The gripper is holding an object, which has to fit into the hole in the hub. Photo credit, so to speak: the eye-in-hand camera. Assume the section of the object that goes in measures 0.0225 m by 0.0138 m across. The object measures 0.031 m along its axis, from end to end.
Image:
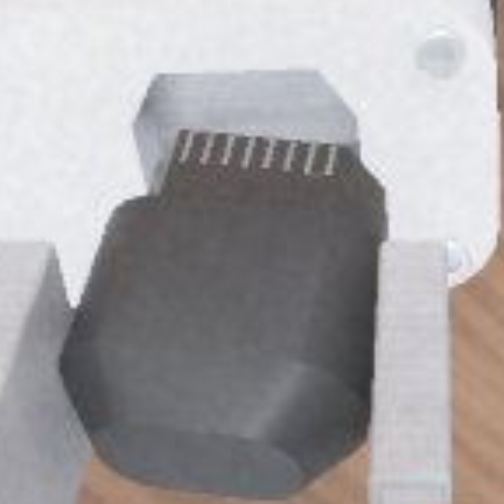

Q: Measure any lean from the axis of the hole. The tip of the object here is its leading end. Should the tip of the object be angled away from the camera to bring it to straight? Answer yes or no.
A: yes
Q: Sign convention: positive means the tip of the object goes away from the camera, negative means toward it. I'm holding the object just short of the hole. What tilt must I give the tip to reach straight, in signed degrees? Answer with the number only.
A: 14.9
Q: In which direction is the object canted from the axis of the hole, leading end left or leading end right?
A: right
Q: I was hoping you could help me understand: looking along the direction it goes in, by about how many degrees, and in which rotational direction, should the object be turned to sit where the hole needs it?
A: 2.5° counterclockwise
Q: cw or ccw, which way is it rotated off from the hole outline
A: cw
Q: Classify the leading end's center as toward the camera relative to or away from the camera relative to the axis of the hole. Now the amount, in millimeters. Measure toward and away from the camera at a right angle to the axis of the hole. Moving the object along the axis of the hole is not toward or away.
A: toward, 1.1 mm
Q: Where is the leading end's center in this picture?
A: [273, 185]
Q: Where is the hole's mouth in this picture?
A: [245, 134]
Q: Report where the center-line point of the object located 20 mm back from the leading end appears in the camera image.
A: [227, 355]
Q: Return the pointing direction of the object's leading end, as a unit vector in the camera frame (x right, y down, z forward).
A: [0.14, -0.85, 0.51]
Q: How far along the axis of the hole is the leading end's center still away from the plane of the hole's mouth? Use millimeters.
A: 9.4 mm
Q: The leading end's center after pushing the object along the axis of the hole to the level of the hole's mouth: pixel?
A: [280, 131]
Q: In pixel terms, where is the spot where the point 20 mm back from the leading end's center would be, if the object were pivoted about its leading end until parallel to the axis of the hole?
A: [253, 322]
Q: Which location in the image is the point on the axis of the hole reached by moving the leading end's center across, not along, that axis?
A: [236, 188]
